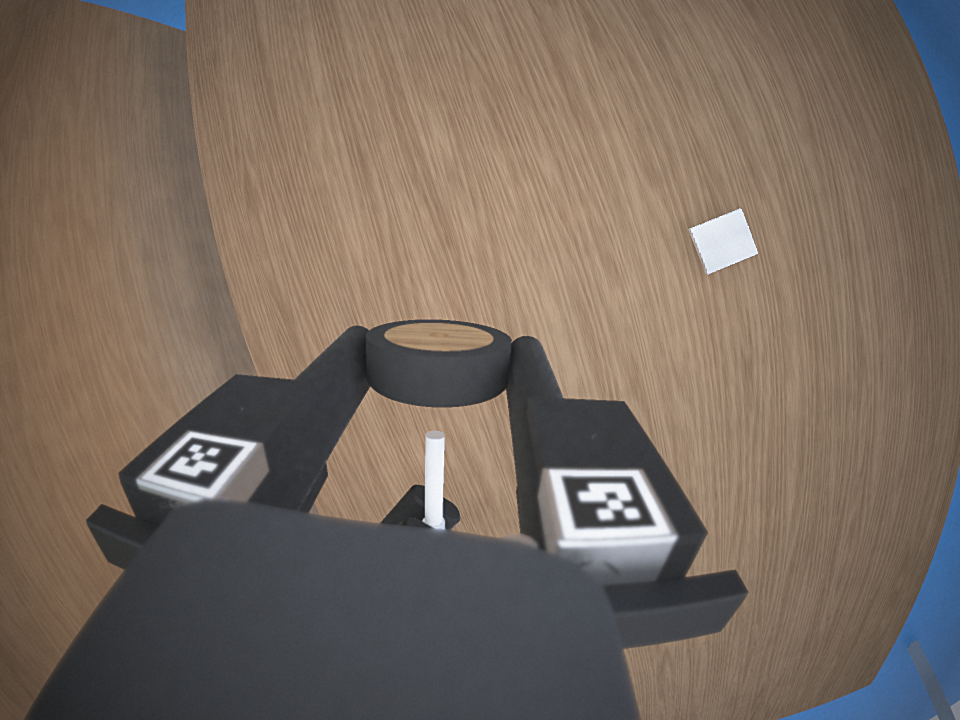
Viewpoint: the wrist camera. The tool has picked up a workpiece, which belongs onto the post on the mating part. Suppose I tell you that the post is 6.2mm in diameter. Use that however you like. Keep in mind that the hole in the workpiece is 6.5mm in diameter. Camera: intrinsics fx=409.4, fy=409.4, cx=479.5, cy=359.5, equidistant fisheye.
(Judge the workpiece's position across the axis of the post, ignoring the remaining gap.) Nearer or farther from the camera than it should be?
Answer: farther
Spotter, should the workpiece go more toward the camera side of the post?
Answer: Yes
